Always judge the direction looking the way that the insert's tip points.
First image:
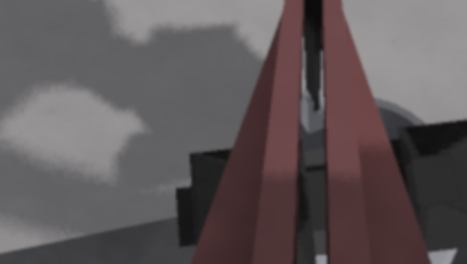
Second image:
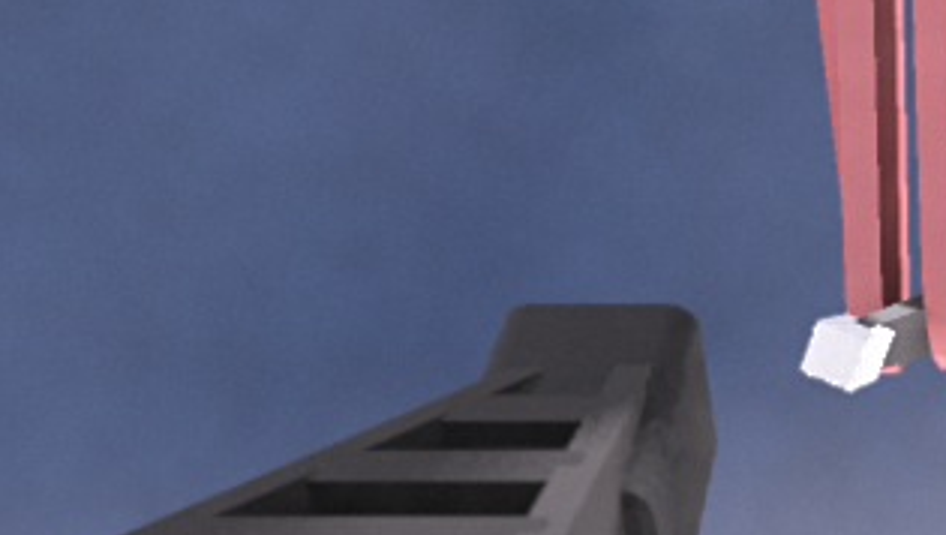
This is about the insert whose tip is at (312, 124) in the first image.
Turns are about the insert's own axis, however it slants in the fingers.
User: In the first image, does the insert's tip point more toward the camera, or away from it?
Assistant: Away
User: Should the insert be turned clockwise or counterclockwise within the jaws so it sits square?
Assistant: Clockwise
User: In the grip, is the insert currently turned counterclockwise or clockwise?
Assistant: Counterclockwise
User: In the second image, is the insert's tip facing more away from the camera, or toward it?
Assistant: Toward
